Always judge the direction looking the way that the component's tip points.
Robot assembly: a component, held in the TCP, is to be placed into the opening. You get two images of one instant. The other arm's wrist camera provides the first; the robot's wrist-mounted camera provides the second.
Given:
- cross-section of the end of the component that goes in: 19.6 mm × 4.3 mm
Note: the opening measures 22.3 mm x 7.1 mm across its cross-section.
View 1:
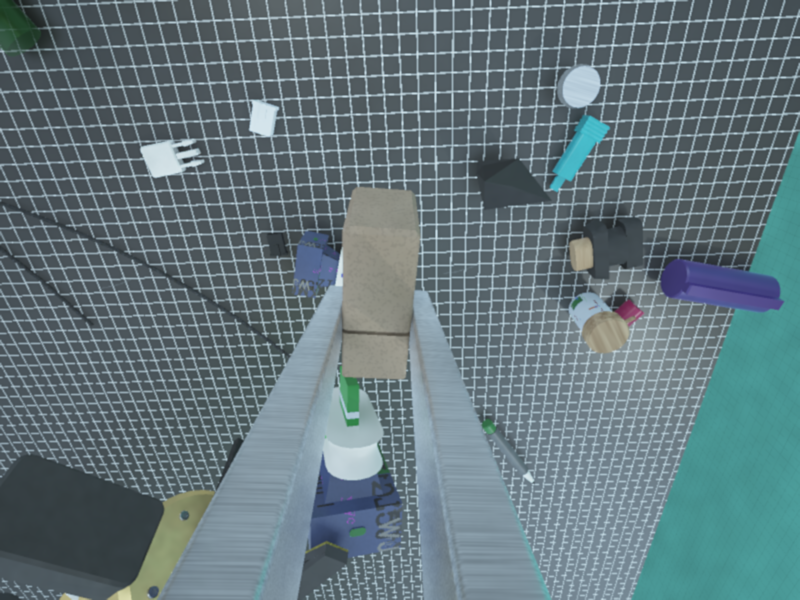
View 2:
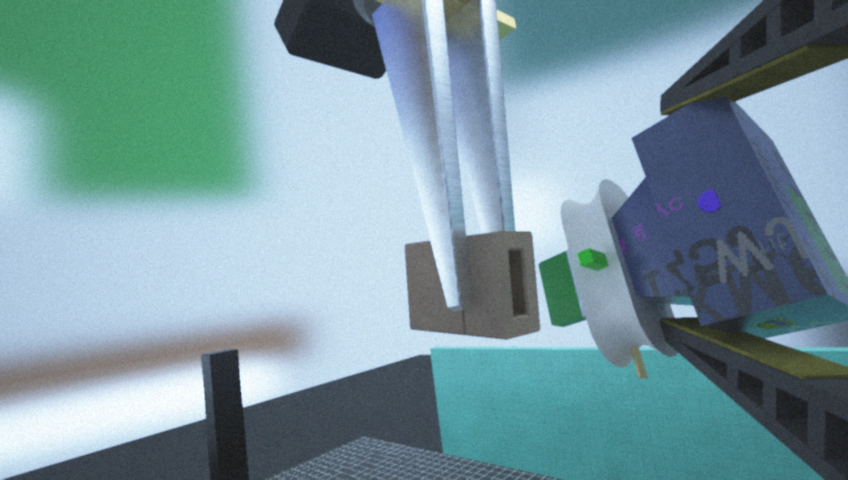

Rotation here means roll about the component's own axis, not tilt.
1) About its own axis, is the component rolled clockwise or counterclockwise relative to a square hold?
clockwise
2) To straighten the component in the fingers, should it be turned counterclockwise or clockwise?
counterclockwise
